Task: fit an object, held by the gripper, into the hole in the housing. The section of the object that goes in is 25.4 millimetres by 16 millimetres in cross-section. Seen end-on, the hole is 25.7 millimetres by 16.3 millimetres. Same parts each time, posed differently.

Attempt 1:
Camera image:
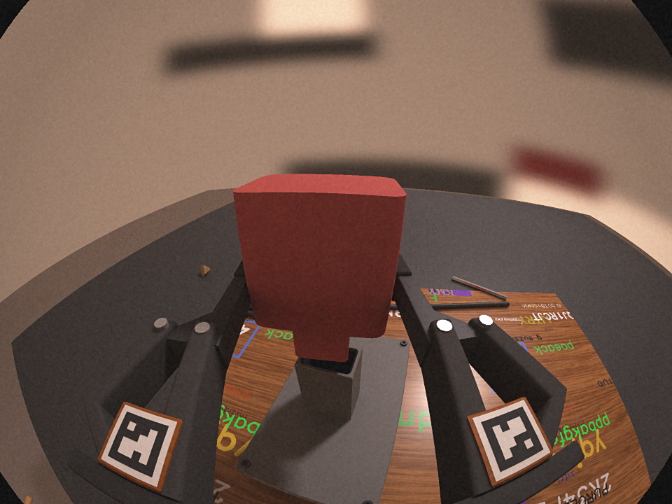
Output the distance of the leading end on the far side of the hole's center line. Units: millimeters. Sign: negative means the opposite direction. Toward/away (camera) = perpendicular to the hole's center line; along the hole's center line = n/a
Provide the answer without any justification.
-0.8
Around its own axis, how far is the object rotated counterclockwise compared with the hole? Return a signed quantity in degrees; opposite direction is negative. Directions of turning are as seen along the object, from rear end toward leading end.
11.7
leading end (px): (323, 348)

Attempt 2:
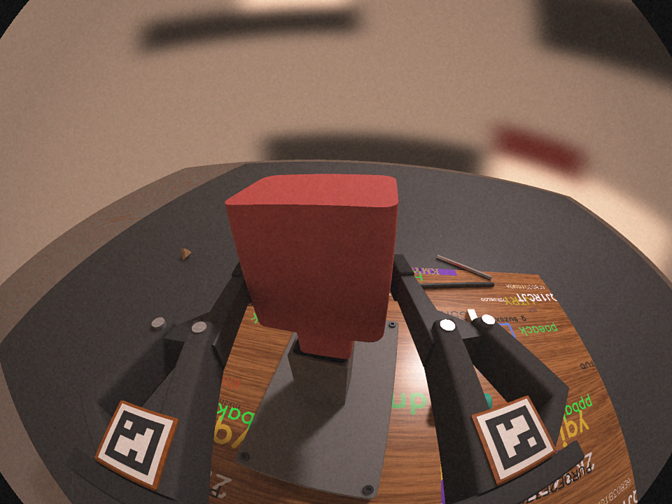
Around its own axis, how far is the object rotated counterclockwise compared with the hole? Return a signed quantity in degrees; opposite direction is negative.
1.3
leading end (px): (328, 344)
